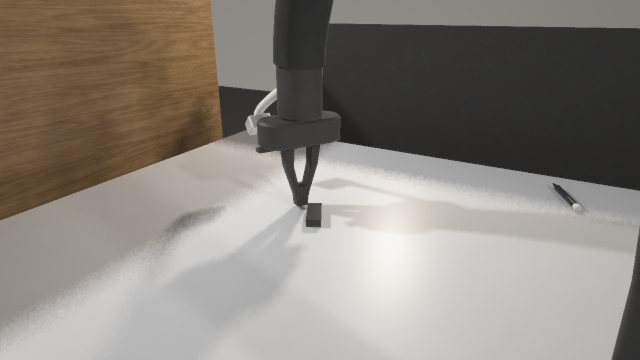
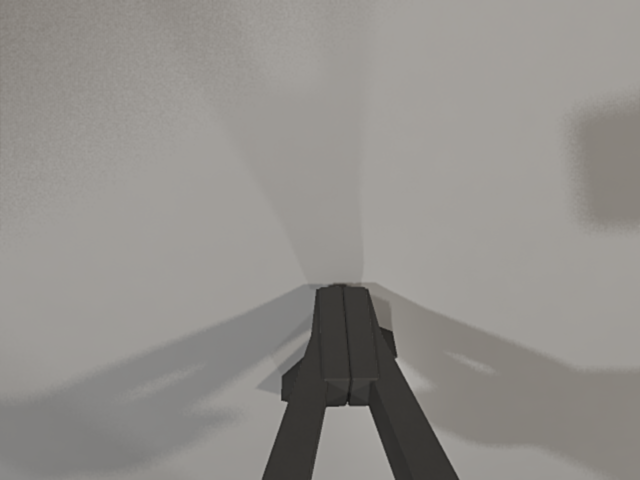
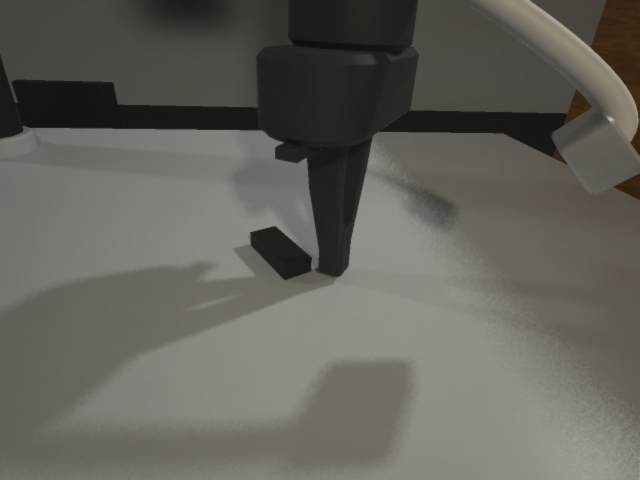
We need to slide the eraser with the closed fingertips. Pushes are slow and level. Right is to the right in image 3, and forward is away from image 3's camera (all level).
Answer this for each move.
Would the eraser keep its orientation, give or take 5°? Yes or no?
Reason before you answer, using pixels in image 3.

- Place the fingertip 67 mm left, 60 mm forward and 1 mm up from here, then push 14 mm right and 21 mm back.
Center of mass: (279, 251)
Path: (251, 223) to (265, 236)
The line of the push goes through the center of mass.
That leaves almost no lever to turn it.
Answer: Yes
